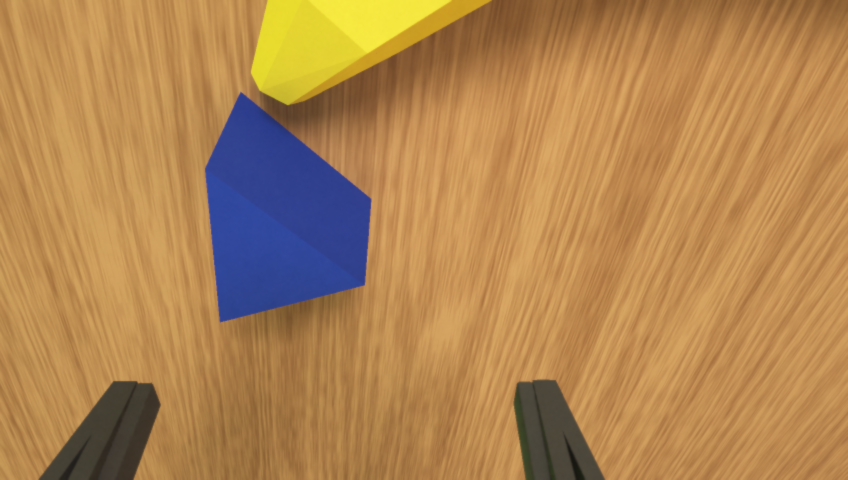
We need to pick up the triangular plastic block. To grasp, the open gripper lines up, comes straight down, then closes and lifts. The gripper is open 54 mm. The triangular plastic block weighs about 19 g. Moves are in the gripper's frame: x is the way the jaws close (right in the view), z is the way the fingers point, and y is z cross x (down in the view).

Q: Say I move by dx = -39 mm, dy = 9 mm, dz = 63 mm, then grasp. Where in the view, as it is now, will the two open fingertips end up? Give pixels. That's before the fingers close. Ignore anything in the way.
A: (82, 201) and (313, 203)

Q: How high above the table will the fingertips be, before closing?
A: 10 mm

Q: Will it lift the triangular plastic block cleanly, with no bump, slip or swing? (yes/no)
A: no

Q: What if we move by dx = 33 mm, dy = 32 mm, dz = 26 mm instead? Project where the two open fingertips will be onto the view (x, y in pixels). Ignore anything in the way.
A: (384, 390) and (632, 389)
